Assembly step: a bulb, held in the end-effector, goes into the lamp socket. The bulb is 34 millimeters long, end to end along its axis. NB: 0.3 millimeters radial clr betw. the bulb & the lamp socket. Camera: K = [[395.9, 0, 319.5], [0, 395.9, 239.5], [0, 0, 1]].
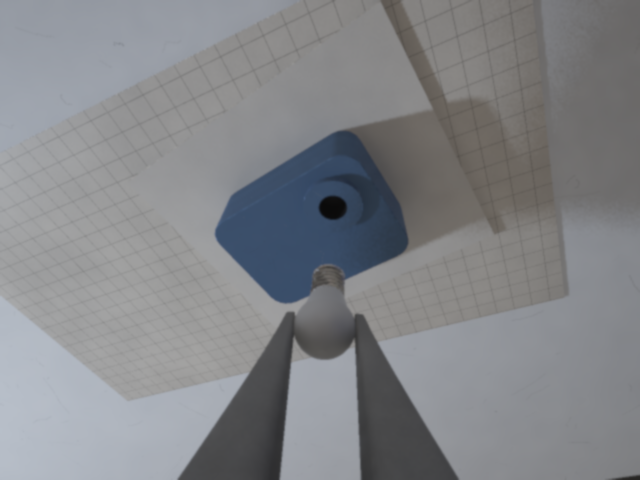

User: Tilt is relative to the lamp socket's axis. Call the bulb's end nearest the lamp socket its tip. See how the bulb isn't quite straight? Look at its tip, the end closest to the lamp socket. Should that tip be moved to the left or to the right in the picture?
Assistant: Left
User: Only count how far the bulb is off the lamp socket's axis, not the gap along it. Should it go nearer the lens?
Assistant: Yes
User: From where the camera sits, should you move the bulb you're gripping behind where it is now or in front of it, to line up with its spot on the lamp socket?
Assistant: In front
